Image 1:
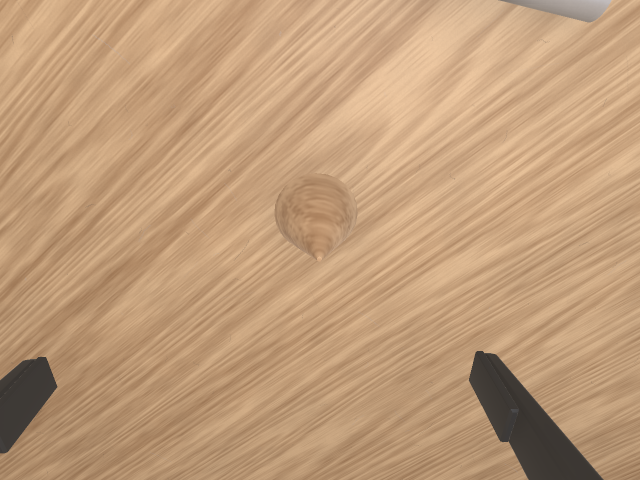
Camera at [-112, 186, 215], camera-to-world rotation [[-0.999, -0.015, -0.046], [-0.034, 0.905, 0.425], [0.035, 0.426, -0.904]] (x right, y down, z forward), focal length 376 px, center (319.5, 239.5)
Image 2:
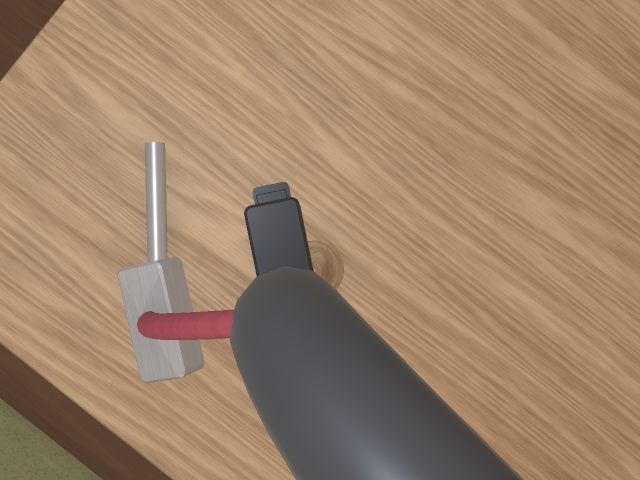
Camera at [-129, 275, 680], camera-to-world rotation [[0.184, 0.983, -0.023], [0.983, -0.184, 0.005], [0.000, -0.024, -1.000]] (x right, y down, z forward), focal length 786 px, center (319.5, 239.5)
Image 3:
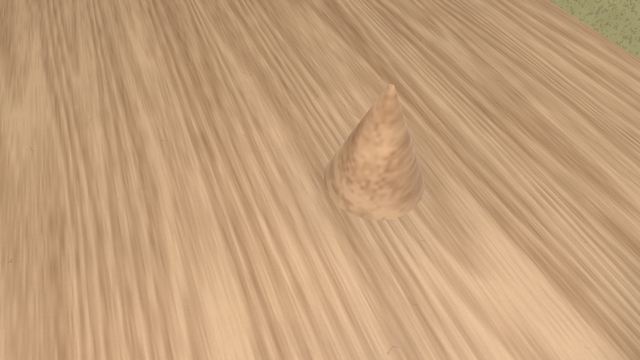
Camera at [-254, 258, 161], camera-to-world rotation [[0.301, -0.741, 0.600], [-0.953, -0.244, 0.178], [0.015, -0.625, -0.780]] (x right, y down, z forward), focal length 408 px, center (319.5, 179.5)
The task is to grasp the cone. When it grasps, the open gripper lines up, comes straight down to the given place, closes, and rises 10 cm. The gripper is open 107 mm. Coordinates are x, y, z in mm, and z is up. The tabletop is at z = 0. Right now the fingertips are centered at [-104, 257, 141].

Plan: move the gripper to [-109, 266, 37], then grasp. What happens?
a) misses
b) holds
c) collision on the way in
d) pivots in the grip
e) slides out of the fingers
b
